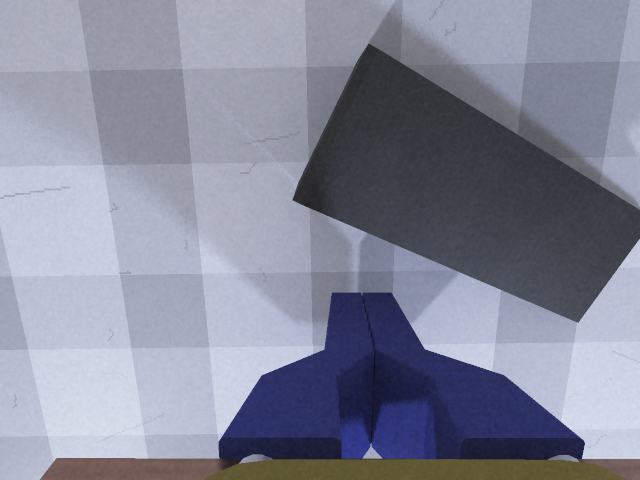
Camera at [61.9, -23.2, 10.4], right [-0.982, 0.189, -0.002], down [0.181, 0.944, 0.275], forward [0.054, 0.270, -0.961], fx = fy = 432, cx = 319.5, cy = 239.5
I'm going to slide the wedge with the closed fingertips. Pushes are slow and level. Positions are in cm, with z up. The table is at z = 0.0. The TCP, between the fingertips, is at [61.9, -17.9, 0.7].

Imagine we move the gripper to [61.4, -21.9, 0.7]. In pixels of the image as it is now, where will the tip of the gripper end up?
[354, 170]

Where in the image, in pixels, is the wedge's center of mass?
[446, 185]

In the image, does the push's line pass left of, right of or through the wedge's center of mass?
Left of it

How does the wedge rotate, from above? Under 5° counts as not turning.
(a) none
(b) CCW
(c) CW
c

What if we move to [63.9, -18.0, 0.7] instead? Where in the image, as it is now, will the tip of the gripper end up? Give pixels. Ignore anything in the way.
[279, 345]
